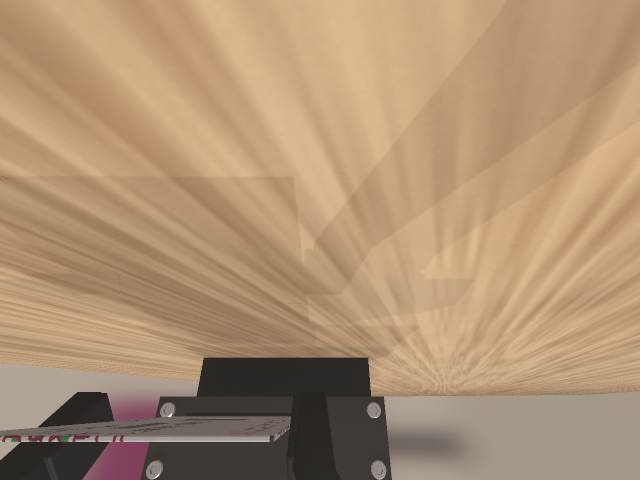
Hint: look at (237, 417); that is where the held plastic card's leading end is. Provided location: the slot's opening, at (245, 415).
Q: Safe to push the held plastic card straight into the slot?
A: Yes. It's lined up and straight, so slide it straight in.
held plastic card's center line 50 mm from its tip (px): (191, 425)
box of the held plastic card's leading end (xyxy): [175, 416, 297, 418]
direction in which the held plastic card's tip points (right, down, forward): [0.00, 0.49, 0.87]
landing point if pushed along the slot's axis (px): (244, 416)
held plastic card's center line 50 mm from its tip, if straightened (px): (191, 425)
